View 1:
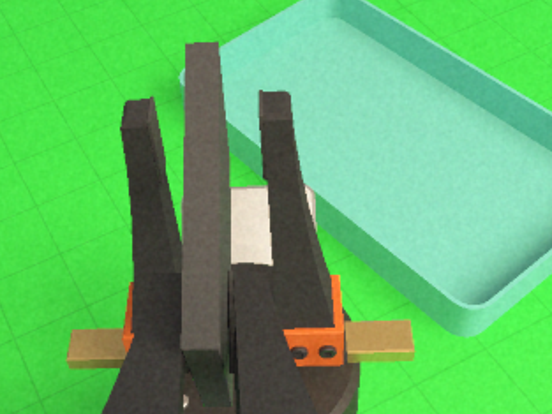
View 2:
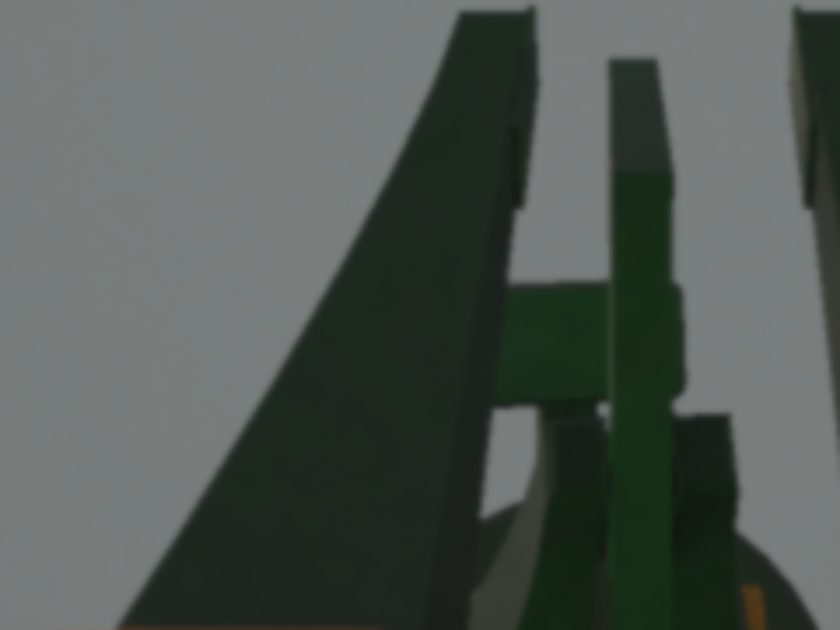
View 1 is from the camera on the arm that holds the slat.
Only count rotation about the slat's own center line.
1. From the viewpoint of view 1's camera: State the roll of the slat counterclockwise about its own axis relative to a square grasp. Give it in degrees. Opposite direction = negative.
4
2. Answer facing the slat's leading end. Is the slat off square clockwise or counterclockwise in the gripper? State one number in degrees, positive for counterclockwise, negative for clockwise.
-4
